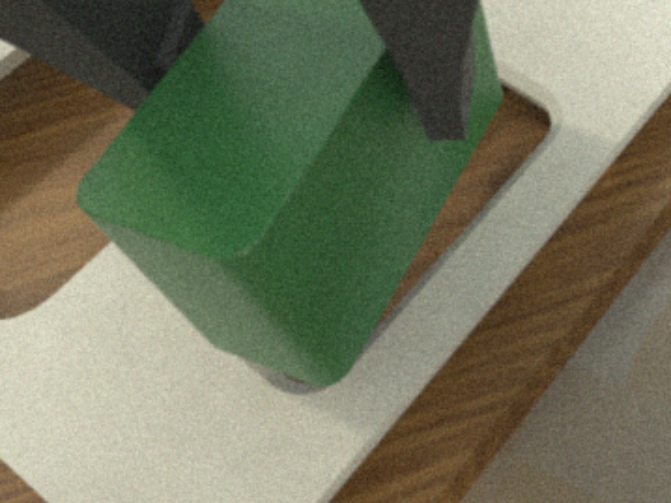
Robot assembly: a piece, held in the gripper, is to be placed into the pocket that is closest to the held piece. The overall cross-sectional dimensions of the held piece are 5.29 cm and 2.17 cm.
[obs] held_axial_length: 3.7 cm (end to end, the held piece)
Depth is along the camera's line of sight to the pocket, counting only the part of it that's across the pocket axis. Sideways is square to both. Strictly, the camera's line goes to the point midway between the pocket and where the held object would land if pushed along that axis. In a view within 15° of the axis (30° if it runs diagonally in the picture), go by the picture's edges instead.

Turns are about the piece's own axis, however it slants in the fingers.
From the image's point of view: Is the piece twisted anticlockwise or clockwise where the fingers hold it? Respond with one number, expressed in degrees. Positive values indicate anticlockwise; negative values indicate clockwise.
-20

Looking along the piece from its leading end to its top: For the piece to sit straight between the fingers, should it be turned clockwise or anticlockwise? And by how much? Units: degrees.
20° clockwise

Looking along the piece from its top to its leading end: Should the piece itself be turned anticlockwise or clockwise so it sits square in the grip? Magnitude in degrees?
20° anticlockwise
